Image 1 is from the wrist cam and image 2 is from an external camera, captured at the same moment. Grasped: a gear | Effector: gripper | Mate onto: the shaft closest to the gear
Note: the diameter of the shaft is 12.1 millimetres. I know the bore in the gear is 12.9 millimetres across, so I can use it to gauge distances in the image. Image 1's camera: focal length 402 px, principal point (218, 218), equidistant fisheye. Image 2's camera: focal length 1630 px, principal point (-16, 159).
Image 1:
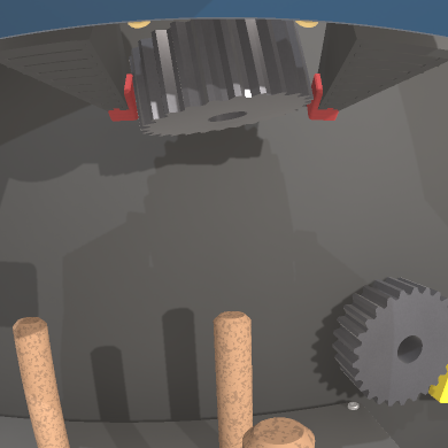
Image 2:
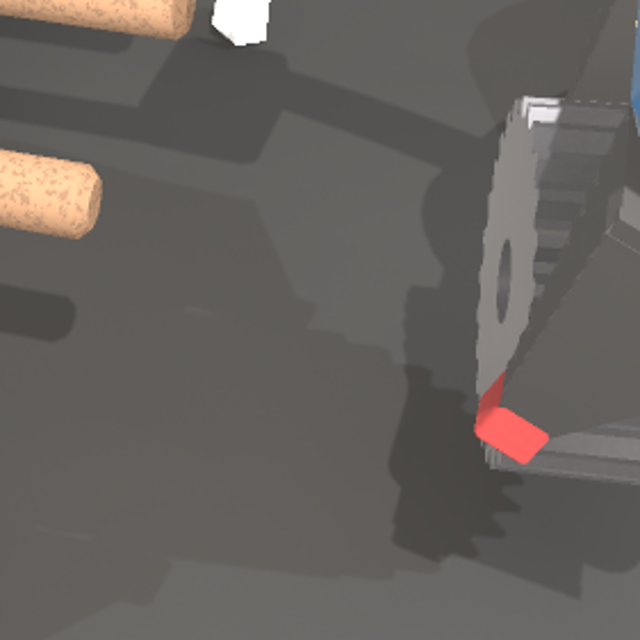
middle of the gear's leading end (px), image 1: (227, 116)
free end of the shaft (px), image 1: (231, 314)
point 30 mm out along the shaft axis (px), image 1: (228, 221)
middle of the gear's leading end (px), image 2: (504, 281)
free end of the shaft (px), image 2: (94, 204)
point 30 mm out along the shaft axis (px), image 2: (283, 237)
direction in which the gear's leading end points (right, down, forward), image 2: [-0.98, -0.08, 0.17]
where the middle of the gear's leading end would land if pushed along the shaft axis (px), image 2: (92, 208)
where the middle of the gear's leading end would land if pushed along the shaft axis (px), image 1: (235, 314)
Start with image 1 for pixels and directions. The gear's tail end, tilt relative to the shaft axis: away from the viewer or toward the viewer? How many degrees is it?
toward, 1°
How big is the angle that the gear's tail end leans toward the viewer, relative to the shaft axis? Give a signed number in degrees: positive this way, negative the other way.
1
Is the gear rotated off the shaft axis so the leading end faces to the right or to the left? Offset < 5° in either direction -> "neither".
right
